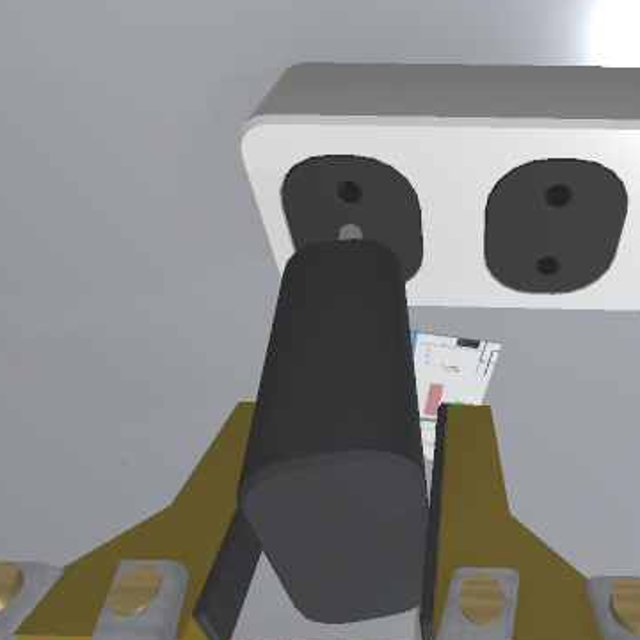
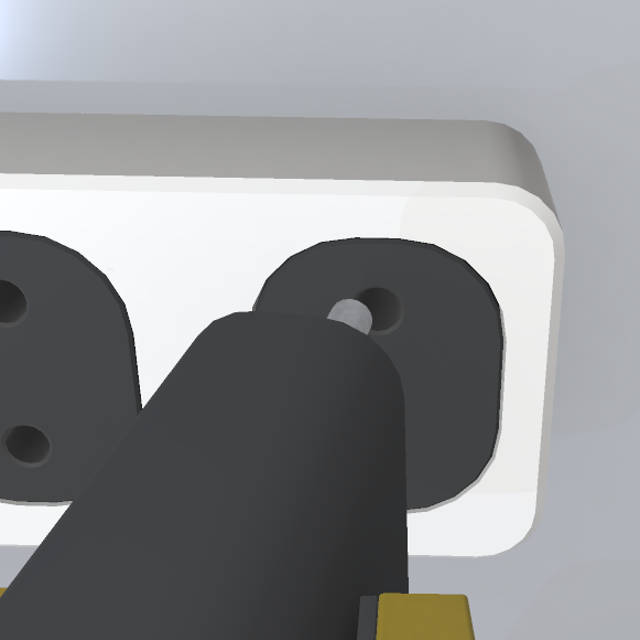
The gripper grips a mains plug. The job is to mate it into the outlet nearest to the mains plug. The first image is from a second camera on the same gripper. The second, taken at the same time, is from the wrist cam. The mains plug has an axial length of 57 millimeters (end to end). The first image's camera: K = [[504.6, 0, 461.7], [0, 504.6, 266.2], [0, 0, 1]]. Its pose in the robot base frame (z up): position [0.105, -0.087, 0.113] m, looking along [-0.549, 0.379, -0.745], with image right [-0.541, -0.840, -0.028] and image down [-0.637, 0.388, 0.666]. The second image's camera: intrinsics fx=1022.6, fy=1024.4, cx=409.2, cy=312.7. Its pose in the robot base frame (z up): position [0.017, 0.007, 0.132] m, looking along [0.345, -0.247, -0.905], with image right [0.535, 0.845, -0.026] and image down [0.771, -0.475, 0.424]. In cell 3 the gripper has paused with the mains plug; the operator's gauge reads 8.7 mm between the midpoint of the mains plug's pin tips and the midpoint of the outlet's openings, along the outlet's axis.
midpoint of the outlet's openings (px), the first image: [354, 230]
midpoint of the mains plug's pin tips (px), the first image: [357, 270]
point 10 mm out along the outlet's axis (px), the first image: [345, 260]
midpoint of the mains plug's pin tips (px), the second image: [356, 392]
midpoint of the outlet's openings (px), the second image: [377, 385]
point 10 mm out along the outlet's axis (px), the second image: [372, 430]
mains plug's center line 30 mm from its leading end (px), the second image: [265, 594]
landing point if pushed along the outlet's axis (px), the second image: [362, 355]
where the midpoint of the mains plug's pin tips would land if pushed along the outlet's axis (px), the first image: [364, 244]
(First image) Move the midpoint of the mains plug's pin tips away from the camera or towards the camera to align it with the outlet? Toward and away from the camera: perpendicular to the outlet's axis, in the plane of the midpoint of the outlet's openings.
towards
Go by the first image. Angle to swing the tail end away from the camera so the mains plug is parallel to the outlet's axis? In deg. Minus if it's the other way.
8
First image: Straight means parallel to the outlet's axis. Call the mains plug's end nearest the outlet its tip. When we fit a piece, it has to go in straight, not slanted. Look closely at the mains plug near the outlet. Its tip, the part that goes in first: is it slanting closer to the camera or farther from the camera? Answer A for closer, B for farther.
B
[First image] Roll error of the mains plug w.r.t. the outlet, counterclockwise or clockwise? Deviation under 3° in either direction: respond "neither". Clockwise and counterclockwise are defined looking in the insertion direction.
neither
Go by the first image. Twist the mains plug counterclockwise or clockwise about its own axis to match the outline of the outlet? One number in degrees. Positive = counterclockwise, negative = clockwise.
-1
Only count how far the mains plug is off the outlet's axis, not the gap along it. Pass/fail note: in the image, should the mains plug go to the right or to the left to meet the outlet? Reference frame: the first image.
To the left
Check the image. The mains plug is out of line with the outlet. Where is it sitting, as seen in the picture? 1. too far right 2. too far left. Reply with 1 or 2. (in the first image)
1
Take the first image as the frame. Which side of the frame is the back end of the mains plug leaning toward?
Right
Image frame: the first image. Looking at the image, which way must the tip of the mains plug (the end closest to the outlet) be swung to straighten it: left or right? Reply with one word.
right
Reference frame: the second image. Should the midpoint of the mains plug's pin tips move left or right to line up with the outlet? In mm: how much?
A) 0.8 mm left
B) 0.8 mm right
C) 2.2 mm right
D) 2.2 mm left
C
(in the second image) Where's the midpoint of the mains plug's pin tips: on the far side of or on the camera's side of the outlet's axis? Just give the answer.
camera's side
